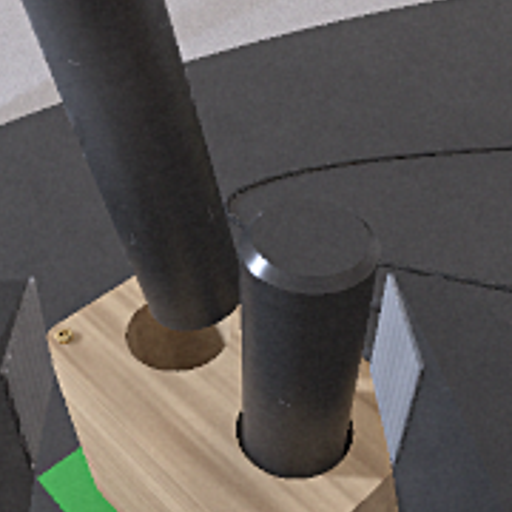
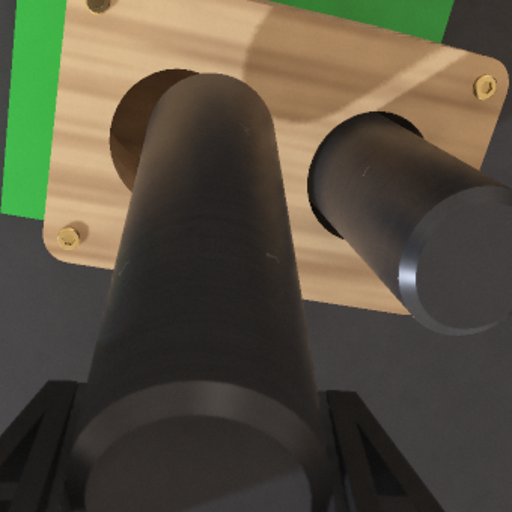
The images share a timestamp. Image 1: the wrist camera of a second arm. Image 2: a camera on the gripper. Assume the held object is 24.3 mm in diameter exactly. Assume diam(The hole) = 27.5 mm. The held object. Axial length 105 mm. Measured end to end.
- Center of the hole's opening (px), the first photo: [177, 330]
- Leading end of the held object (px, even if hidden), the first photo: [198, 299]
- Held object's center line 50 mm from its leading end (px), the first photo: [139, 130]
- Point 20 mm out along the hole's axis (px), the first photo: [171, 275]
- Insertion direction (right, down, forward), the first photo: [0.05, 0.64, 0.76]
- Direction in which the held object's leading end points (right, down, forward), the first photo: [0.22, 0.62, 0.75]
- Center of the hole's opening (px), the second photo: [177, 142]
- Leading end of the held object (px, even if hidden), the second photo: [211, 138]
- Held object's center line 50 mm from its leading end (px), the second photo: [207, 248]
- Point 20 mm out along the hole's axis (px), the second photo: [187, 164]
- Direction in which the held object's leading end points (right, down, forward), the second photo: [0.01, -0.62, 0.79]
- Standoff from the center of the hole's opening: 12 mm
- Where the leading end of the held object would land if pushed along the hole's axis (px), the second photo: [203, 126]
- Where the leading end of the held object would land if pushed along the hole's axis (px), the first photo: [201, 332]
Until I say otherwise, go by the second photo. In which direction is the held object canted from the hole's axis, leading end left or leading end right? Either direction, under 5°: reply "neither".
Right
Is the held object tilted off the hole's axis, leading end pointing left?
No
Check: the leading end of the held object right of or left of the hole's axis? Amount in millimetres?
Right, 5 mm
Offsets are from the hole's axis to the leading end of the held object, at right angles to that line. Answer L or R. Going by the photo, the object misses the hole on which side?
R
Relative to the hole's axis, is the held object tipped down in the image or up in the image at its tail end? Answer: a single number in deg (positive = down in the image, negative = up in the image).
6
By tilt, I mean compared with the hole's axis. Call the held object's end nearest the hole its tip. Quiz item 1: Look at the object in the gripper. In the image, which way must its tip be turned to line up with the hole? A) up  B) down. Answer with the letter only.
B
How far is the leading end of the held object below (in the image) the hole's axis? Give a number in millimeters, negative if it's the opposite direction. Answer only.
-3
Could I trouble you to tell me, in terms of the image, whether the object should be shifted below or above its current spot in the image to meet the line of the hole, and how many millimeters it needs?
Below, 3 mm
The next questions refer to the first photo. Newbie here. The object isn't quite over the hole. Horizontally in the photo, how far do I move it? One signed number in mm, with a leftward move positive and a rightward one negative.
+6 mm
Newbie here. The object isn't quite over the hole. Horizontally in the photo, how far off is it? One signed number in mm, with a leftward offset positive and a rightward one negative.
-6 mm
